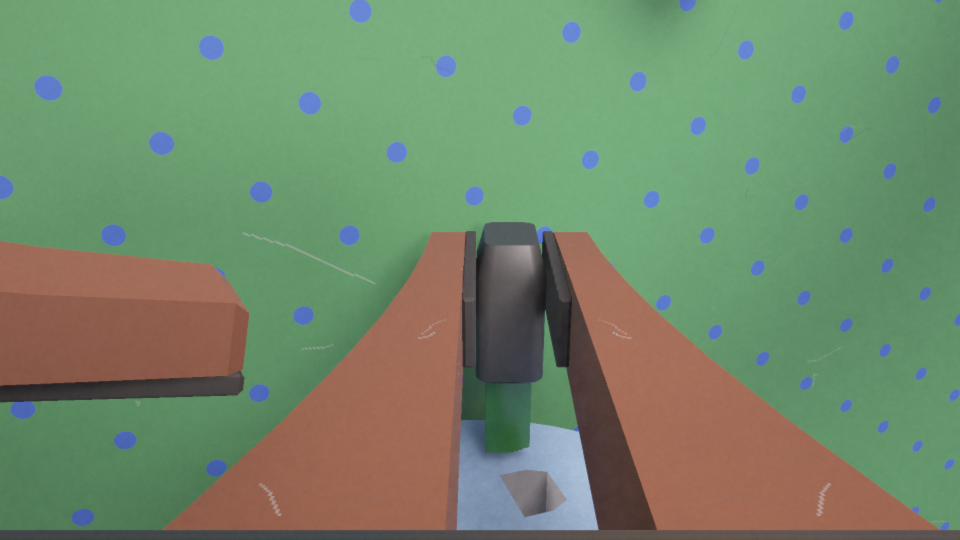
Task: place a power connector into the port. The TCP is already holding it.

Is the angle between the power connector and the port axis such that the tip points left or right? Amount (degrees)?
0°

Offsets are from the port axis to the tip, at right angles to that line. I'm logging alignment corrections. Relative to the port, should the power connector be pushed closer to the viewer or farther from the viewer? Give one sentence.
It should be pushed closer to the viewer.

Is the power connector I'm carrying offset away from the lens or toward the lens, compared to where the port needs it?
It's offset away from the lens.

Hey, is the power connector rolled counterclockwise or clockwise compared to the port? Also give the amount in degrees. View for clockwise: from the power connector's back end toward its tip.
19° clockwise

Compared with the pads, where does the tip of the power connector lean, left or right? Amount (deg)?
0°
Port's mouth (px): [534, 490]
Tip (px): [506, 435]
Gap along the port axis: 2.6 mm
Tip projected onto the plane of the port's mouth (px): [506, 446]
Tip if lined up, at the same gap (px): [534, 478]
